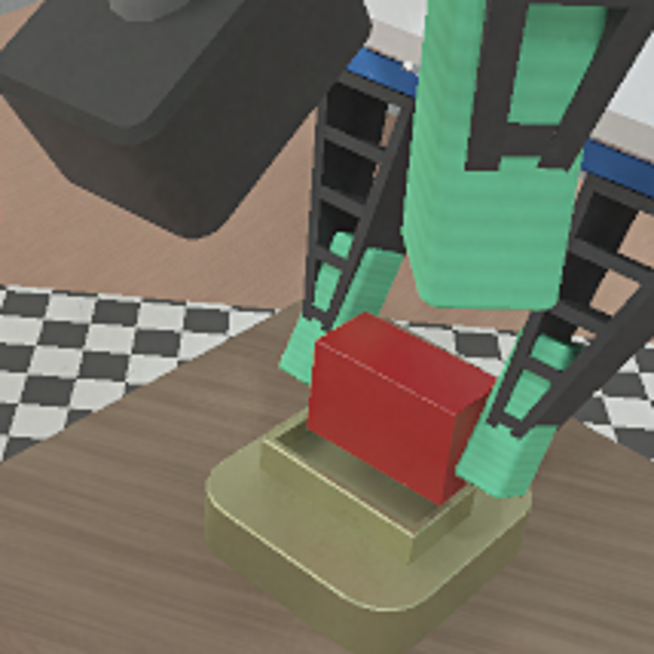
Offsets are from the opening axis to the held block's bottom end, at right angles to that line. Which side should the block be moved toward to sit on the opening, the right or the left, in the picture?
left
